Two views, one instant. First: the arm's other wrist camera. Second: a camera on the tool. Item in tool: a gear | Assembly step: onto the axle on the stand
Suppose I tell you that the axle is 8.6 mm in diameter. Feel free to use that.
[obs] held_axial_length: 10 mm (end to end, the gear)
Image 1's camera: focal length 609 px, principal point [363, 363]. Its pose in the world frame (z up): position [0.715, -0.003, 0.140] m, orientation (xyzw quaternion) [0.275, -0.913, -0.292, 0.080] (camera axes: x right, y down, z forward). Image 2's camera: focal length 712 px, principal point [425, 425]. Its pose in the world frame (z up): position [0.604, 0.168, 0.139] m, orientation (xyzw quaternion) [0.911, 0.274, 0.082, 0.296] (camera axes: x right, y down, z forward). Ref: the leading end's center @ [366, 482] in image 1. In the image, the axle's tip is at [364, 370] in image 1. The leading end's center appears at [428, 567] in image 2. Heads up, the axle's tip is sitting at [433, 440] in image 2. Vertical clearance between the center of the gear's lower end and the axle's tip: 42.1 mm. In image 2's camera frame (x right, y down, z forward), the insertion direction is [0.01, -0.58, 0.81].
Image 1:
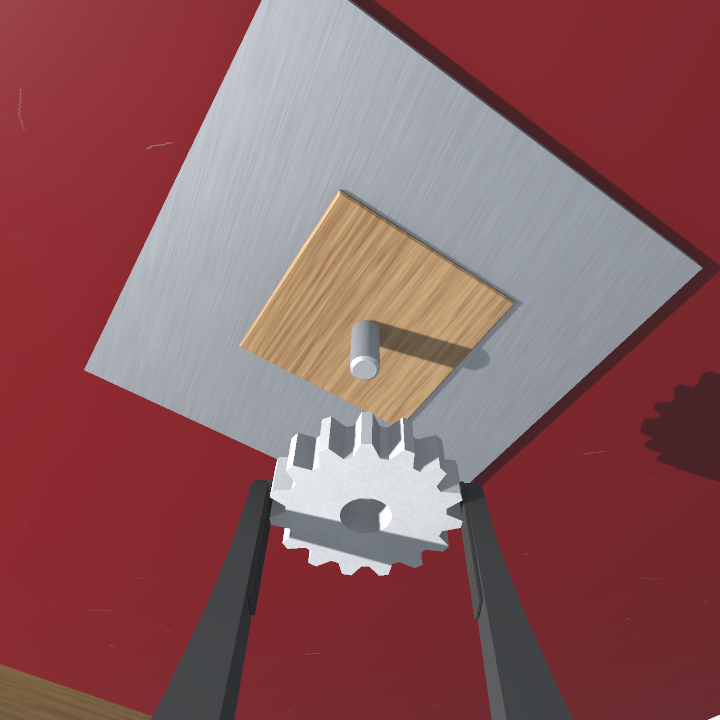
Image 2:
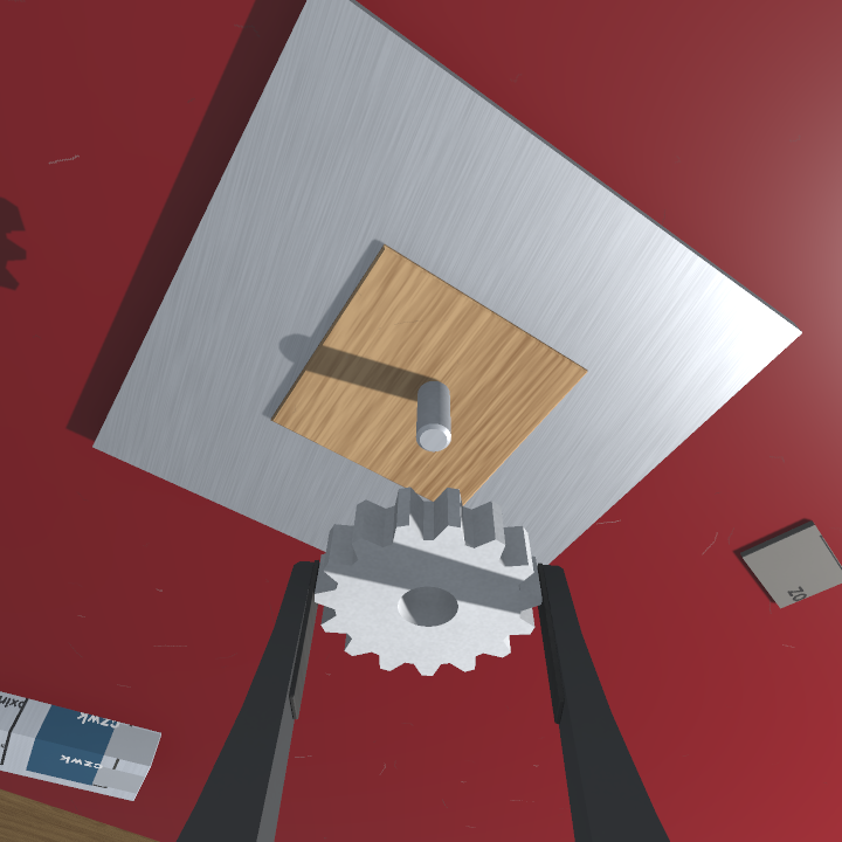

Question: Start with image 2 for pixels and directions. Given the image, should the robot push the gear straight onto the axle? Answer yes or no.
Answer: Yes. It's lined up and straight, so slide it straight on.
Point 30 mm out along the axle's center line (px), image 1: [363, 442]
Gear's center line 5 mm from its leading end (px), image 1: [366, 499]
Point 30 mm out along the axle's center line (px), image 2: [432, 526]
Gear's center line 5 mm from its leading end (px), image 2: [428, 587]
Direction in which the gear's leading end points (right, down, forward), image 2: [0.01, -0.59, 0.81]
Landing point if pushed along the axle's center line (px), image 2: [430, 437]
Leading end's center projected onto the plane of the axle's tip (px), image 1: [367, 372]
